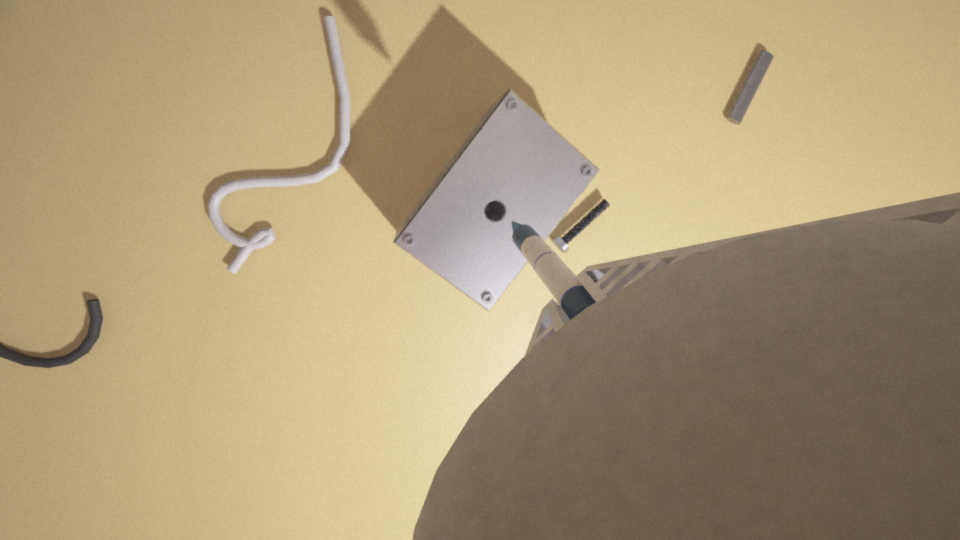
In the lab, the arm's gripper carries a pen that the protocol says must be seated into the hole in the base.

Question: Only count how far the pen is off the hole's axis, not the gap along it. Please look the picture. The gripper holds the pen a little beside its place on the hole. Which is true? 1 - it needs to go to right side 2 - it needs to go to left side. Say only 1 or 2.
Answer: 2
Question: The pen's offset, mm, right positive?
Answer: 2 mm
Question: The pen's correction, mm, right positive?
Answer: -2 mm
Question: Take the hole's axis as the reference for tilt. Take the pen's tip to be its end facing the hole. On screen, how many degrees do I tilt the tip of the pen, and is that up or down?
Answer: 13°, down
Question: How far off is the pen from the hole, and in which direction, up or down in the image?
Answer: 3 mm down
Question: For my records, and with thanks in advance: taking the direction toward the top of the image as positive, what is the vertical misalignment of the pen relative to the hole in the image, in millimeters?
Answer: -3 mm
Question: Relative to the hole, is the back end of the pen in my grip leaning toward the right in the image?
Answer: Yes
